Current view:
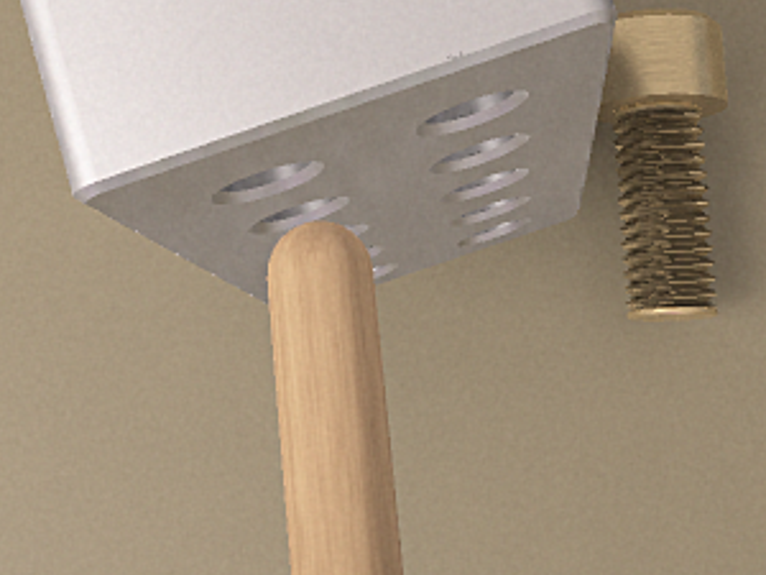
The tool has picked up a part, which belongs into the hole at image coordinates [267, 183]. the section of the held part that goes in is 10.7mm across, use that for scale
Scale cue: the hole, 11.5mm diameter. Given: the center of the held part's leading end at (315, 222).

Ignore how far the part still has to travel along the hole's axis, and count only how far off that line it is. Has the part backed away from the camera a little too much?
No

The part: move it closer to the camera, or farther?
Farther

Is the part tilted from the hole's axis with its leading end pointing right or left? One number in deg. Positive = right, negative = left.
+12

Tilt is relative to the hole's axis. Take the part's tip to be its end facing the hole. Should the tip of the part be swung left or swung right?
It should be swung left.
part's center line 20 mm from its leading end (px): (334, 425)
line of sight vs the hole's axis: 78 degrees
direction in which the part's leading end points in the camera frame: [-0.10, -0.96, 0.26]
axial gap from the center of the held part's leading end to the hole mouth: 10 mm
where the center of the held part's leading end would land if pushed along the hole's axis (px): (287, 132)
